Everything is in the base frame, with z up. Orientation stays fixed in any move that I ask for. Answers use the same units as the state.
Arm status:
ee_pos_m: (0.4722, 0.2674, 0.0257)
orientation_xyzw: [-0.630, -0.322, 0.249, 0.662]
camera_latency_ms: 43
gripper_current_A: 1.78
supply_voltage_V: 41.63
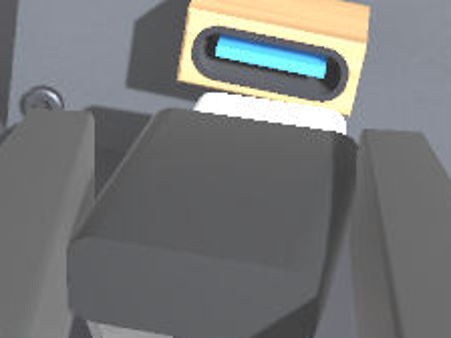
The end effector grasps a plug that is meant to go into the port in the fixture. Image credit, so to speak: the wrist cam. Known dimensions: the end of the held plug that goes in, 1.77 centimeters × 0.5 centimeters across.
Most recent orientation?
[-0.630, -0.322, 0.249, 0.662]
